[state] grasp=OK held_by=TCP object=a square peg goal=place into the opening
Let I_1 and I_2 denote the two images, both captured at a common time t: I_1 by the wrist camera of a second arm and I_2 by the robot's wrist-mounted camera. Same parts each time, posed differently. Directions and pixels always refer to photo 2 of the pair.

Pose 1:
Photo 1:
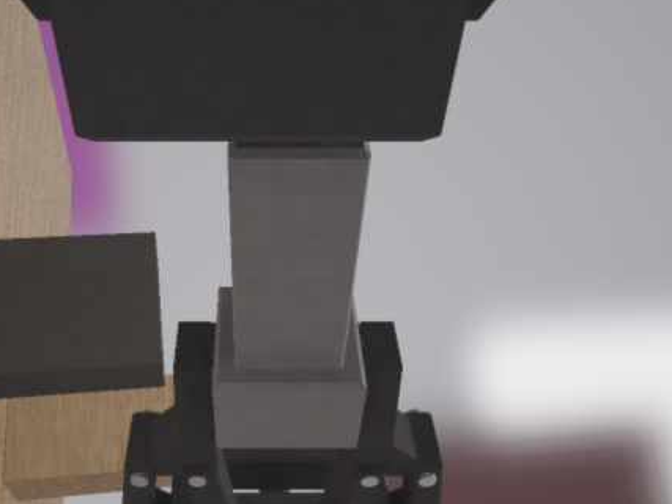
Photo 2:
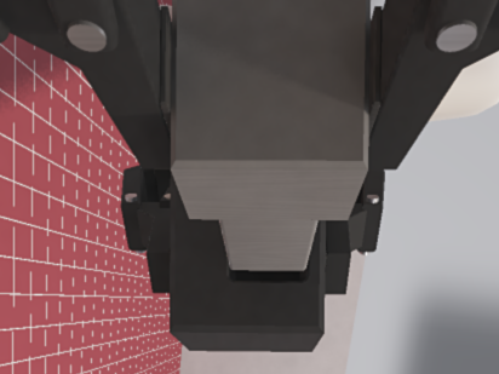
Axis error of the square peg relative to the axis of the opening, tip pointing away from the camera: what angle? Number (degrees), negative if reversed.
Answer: 0

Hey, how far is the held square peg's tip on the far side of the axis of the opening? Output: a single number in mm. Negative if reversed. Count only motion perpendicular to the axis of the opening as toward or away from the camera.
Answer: 0.0

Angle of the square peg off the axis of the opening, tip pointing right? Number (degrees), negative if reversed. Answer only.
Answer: 0

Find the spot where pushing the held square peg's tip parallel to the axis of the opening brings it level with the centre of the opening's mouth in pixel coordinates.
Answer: (268, 241)

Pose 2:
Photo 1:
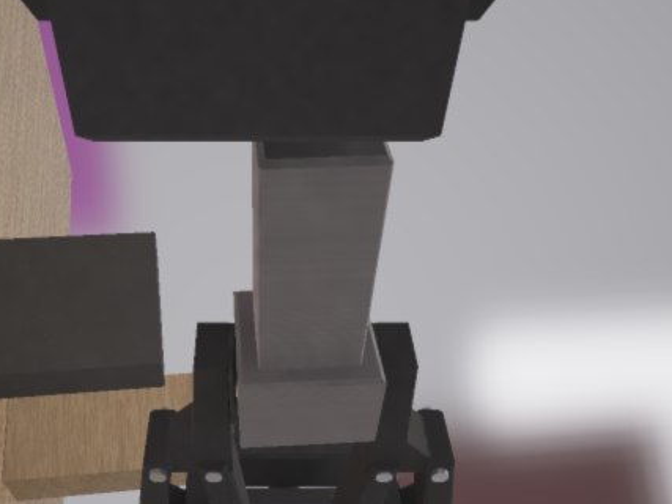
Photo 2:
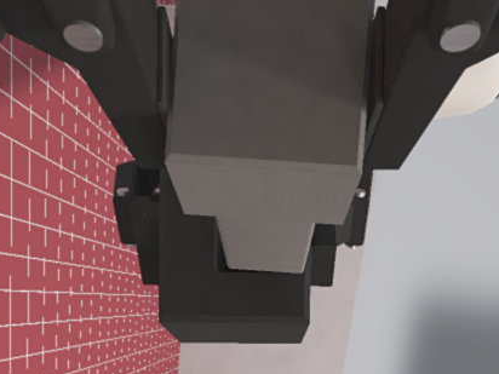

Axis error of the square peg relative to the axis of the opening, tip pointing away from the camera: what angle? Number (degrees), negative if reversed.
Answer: 0

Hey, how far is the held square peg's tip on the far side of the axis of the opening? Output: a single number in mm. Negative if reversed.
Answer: -4.3

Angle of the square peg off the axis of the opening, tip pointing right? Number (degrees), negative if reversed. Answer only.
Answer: 0

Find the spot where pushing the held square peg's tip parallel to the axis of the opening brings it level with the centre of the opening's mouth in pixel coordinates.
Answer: (268, 246)
